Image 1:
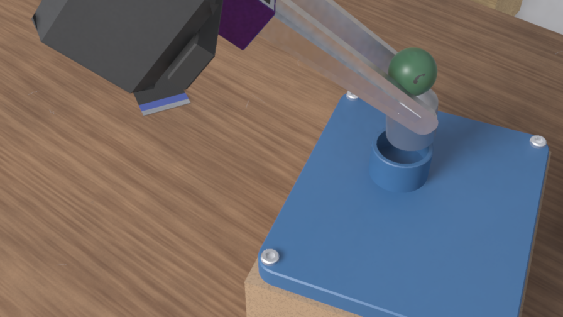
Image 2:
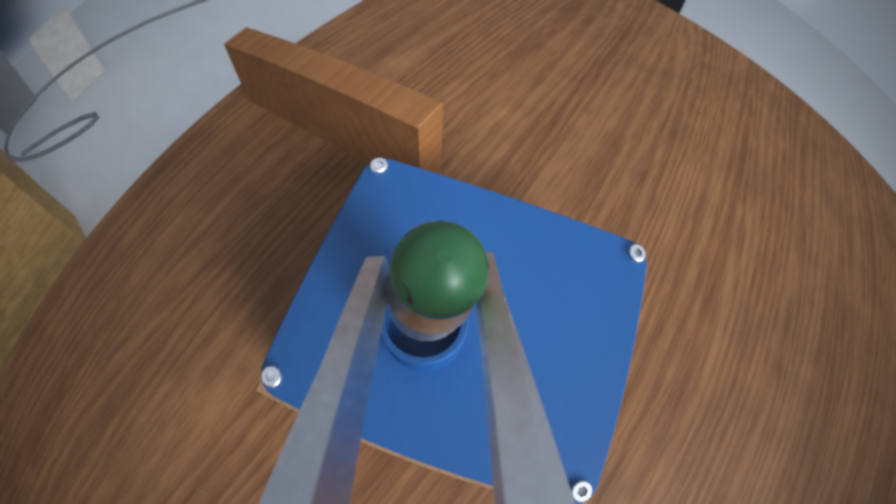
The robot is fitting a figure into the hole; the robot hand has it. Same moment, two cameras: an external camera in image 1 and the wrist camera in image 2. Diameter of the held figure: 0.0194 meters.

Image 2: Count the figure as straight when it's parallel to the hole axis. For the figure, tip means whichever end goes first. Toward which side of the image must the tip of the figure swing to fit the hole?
Right
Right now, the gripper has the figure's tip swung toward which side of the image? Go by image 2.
Left
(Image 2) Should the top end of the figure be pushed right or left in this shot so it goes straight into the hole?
Left.
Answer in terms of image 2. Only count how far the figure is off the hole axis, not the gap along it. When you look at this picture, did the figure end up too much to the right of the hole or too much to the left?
right
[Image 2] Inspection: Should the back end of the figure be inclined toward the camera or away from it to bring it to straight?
The back end should be inclined 8° away from the camera.
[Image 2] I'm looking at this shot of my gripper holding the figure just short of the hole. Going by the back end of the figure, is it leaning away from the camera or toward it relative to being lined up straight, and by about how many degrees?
Toward the camera, 8°
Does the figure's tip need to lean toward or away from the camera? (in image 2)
It needs to lean toward the camera.
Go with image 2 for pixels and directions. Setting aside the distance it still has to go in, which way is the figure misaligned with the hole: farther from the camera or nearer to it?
Farther
